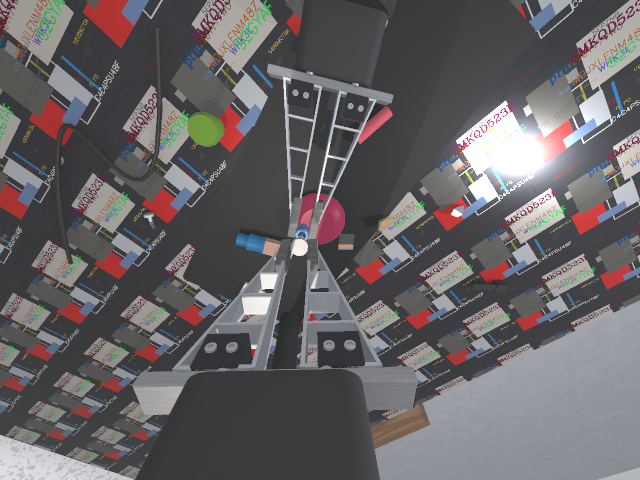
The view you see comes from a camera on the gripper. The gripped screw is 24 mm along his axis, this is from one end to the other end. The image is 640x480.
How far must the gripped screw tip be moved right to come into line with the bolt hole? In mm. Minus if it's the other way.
0.4
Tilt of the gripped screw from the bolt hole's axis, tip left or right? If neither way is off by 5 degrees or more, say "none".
none
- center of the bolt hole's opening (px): (301, 235)
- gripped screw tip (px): (300, 238)
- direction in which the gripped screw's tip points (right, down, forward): [-0.02, -0.30, 0.95]
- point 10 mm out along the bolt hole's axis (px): (301, 238)
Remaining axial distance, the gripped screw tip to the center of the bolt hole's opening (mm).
Can't tell exactly from this far: probably 0 to 22 mm. A closer look would help.
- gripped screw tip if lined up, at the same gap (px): (301, 238)
